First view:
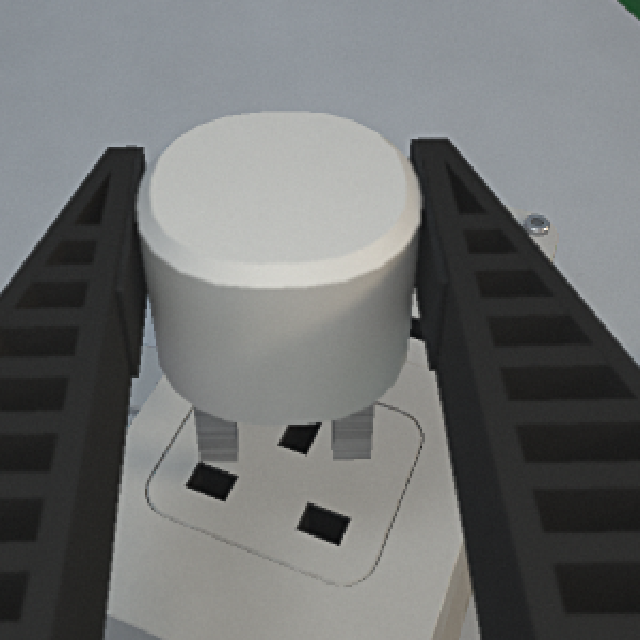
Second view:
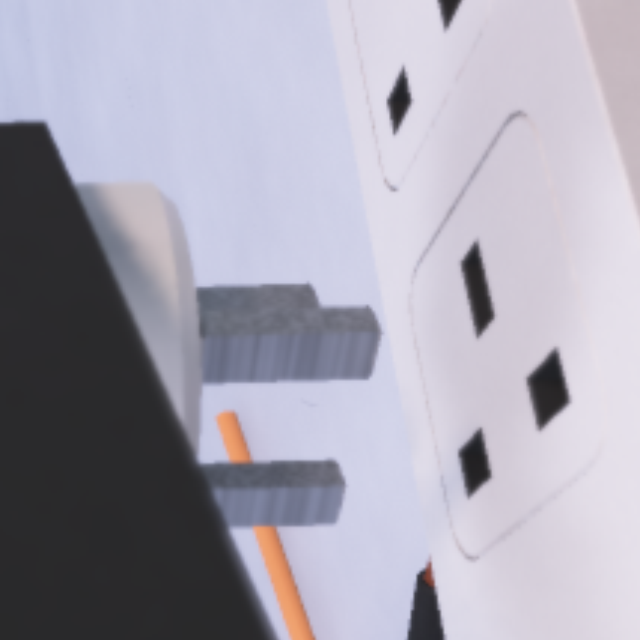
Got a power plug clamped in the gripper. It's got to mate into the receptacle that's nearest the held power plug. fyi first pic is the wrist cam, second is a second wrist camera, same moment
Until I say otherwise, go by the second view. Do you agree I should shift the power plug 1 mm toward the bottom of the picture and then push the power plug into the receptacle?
Not yet. That move goes the wrong way. Roll the power plug 24.3° clockwise, as seen from its rear end. Shift the power plug 1 mm toward the top of the picture. Then slide it straight in.
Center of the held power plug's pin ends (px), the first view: (283, 406)
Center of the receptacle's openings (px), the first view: (286, 460)
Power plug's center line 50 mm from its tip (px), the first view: (277, 185)
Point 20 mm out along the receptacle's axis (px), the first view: (285, 392)
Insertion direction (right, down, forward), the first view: [0.04, 0.77, 0.64]
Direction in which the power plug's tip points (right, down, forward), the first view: [0.04, 0.77, 0.64]
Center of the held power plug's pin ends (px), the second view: (334, 361)
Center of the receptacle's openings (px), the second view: (490, 349)
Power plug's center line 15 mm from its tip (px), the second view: (199, 365)
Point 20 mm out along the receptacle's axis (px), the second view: (309, 354)
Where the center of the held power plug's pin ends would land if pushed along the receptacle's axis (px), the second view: (492, 356)
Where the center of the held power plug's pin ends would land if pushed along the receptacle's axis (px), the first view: (285, 465)

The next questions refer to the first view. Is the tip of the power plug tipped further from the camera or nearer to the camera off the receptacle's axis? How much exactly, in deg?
0.0°
